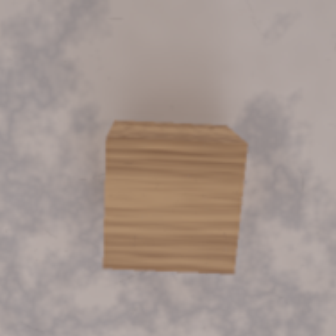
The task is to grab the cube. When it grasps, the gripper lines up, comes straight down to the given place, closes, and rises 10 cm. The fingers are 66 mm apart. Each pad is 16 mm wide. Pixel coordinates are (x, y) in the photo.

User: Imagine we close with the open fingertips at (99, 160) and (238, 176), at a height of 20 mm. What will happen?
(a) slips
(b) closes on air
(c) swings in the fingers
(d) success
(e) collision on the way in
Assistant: d
